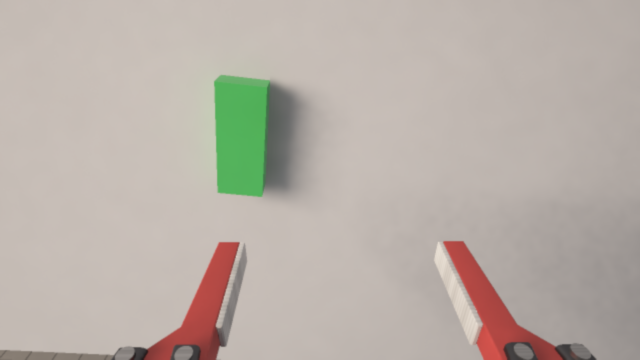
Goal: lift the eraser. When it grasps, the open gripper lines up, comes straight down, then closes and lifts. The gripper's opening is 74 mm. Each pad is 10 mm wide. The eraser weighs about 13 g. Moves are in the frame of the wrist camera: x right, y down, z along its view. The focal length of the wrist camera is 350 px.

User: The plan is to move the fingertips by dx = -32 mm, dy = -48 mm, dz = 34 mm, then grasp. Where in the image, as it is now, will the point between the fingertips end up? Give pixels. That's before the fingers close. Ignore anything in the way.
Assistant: [272, 139]

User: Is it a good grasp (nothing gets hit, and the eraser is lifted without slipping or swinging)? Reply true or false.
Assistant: true
